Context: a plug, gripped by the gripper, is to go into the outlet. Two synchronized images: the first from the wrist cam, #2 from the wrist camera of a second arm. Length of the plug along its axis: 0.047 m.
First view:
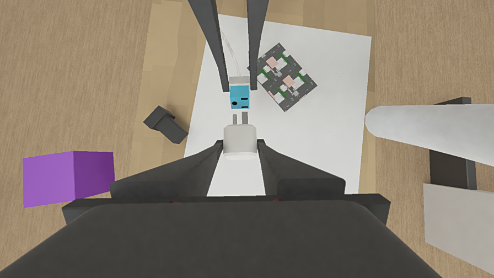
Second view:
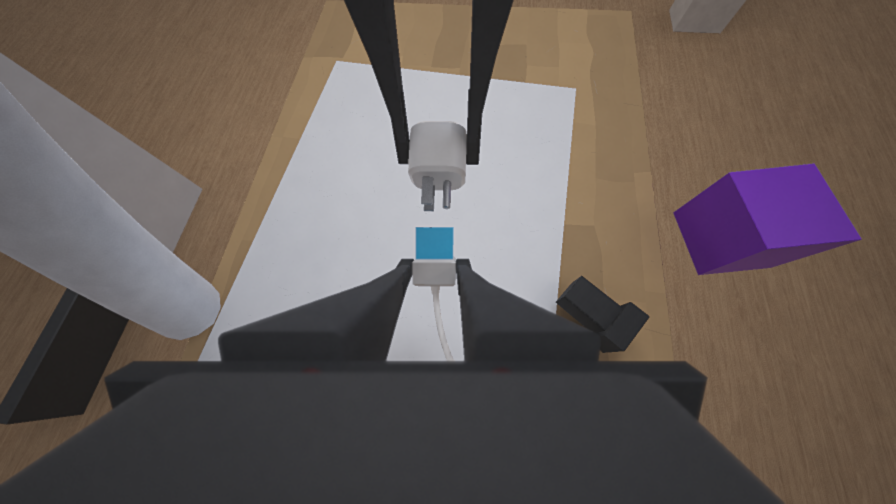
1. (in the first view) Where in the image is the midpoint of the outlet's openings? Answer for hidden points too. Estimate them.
[239, 103]
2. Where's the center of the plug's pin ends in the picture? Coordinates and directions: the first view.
[240, 114]
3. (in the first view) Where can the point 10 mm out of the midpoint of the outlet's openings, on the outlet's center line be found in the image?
[240, 110]
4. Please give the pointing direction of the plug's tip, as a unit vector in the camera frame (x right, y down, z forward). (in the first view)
[-0.02, -0.96, 0.27]
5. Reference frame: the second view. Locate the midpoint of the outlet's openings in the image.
[435, 227]
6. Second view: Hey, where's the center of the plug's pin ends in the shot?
[436, 208]
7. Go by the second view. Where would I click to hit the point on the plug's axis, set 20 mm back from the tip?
[437, 176]
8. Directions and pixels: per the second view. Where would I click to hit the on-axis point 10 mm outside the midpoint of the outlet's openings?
[435, 209]
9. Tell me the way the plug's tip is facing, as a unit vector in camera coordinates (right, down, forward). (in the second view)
[-0.03, 0.98, -0.18]
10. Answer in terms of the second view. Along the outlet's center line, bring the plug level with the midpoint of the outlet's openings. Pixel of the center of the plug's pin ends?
[436, 226]
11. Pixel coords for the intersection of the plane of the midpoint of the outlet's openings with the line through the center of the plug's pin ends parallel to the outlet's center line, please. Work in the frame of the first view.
[240, 106]
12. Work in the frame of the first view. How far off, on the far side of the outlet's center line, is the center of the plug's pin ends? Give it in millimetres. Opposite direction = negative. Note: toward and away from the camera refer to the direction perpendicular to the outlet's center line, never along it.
5.8
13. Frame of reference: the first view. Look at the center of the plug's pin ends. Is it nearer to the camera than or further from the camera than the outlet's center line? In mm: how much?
further, 5.8 mm
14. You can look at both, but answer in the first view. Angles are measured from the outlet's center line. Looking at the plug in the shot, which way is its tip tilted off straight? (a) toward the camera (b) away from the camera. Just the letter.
a
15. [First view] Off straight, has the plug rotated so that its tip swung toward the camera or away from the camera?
Toward the camera
